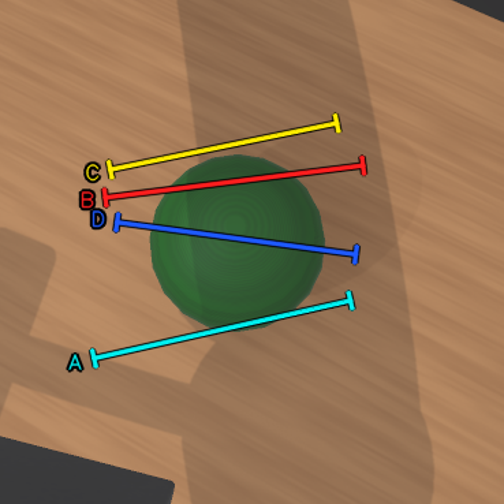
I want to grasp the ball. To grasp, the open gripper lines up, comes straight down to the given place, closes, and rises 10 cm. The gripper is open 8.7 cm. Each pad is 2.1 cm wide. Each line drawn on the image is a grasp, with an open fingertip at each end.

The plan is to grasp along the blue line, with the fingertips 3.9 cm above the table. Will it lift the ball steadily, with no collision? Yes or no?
Yes
